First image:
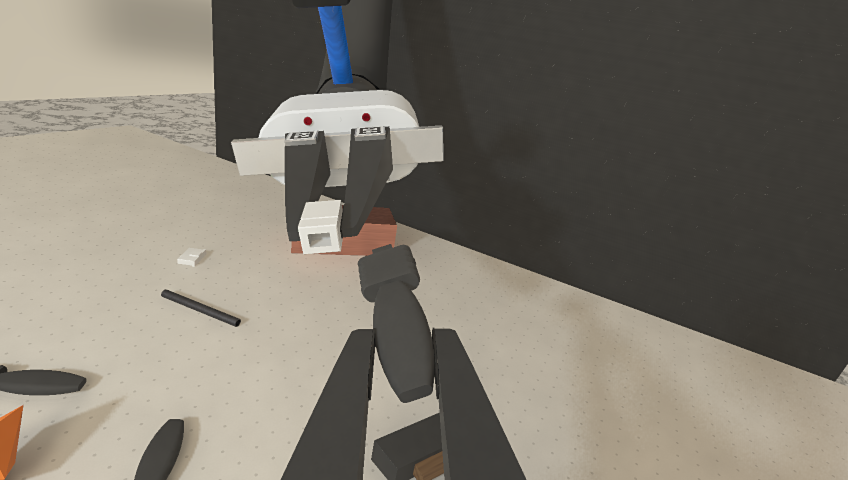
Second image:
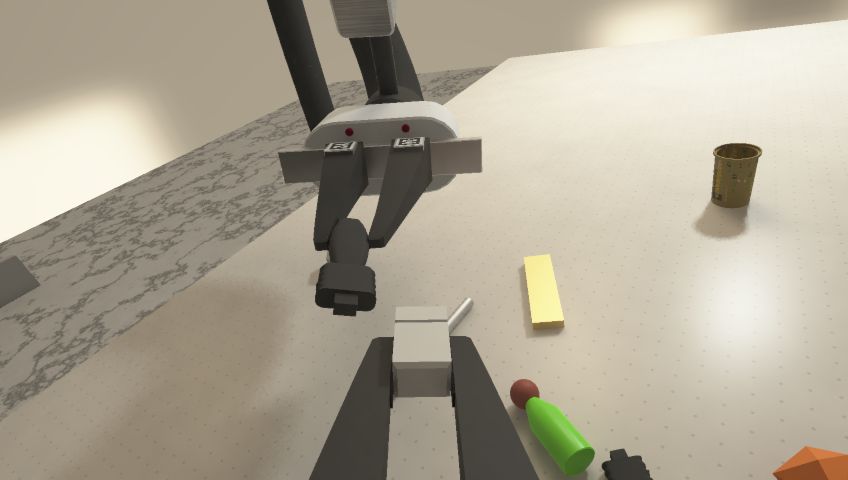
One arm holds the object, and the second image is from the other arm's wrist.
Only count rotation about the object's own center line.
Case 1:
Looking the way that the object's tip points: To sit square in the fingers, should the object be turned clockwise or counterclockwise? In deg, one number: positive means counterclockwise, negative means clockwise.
-15
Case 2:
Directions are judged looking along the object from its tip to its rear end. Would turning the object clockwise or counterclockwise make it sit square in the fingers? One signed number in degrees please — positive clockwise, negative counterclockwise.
-15
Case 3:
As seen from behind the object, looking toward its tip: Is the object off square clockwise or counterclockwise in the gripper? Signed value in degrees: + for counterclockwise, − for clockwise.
15
